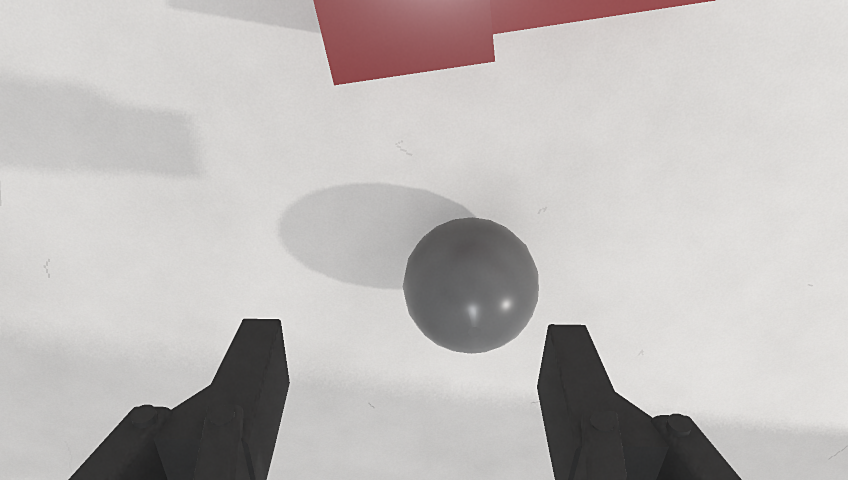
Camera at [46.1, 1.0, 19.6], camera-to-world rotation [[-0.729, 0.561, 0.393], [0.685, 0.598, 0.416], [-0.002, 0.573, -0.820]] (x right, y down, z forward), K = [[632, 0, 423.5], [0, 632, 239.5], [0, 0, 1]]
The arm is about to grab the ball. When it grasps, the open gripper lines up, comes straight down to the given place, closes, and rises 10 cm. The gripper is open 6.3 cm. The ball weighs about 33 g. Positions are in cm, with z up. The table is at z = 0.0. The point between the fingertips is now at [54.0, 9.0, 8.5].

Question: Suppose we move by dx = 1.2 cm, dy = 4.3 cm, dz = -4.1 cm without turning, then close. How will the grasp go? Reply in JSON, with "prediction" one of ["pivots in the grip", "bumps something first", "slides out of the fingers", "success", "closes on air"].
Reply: {"prediction": "slides out of the fingers"}

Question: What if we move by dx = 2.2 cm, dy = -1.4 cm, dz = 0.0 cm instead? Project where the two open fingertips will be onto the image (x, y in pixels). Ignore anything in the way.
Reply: [184, 366] and [437, 371]

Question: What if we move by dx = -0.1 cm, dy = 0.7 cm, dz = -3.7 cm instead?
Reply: [329, 273] and [540, 277]

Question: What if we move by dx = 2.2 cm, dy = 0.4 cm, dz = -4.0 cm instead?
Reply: [273, 301] and [474, 305]

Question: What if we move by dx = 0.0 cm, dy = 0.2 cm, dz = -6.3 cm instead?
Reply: [325, 218] and [517, 222]
